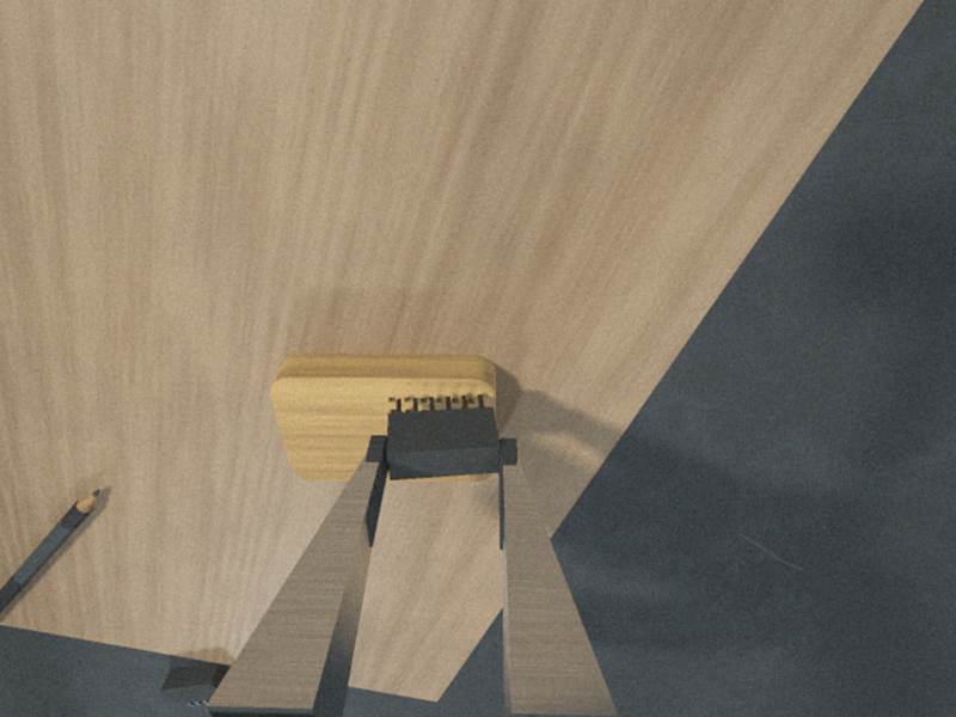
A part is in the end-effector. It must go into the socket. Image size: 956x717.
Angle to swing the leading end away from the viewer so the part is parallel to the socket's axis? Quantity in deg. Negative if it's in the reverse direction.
1
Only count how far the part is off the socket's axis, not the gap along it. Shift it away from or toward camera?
Away
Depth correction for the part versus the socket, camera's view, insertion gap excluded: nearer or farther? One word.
farther
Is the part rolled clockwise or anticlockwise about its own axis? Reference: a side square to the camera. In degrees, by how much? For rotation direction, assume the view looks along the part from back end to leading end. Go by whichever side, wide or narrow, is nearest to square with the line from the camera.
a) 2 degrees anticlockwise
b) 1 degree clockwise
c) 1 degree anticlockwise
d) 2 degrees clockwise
d
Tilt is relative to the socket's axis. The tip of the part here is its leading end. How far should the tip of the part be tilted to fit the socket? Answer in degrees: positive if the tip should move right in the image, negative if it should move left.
+7°
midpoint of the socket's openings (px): x=432, y=406
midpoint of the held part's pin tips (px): x=439, y=404
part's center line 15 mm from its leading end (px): x=442, y=438
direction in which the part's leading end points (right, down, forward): [-0.11, -0.61, 0.78]
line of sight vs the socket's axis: 41 degrees
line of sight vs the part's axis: 43 degrees
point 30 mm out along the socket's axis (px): x=423, y=476
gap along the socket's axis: 3.0 mm
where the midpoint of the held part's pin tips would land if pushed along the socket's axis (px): x=440, y=398
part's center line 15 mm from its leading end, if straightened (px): x=436, y=437
